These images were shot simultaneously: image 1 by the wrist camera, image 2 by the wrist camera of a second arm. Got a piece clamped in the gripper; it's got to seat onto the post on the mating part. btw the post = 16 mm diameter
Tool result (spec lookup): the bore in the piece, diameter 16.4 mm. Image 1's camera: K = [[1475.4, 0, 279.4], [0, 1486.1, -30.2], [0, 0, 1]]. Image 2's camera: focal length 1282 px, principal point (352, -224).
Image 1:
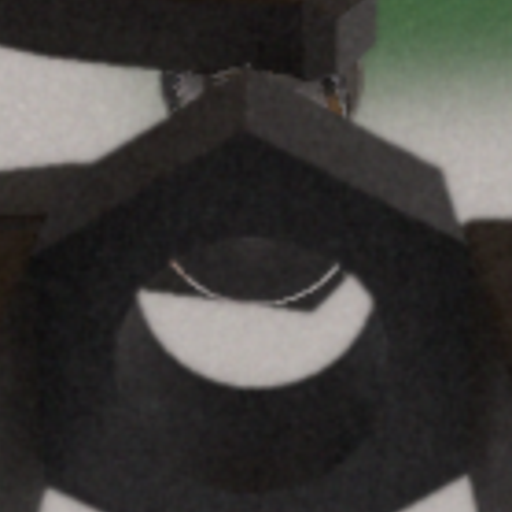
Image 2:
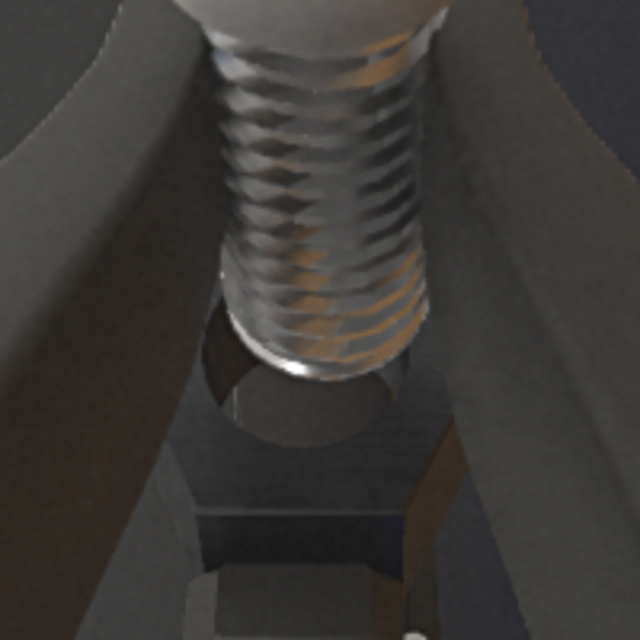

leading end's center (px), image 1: (256, 275)
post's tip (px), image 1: (256, 210)
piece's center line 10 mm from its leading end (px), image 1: (253, 340)
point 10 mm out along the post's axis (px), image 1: (254, 264)
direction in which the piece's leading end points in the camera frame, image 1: [0.00, -0.20, 0.98]
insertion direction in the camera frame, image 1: [0.00, -0.20, 0.98]
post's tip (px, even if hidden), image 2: (328, 287)
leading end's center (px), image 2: (306, 344)
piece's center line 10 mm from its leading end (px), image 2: (309, 414)
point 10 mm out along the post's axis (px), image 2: (330, 363)
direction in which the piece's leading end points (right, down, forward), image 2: [-0.01, -0.83, -0.56]
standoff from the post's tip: 7.4 mm
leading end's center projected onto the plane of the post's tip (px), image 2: (303, 287)
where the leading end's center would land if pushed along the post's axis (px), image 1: (257, 234)
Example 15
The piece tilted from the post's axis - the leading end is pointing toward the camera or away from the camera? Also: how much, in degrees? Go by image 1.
0°
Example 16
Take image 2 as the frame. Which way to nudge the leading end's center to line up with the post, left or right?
right
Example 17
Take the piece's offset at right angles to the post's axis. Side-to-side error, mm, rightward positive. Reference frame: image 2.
-1.9 mm
